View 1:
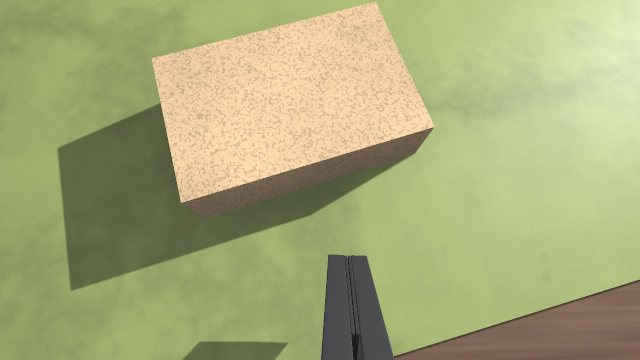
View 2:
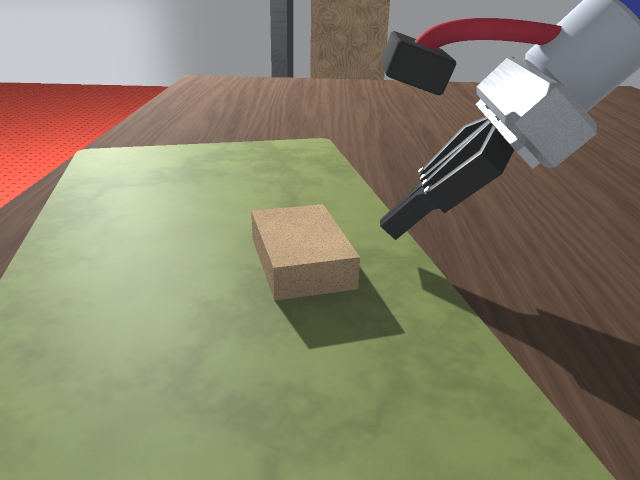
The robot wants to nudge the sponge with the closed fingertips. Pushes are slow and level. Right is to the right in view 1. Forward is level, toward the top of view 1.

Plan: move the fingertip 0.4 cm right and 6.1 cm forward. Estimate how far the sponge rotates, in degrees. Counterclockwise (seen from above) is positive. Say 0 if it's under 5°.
20

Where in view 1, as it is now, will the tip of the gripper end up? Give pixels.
(352, 119)

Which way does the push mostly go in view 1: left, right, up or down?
up

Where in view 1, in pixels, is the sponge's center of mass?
(291, 109)

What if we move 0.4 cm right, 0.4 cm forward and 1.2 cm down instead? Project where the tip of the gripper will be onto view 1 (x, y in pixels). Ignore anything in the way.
(354, 265)
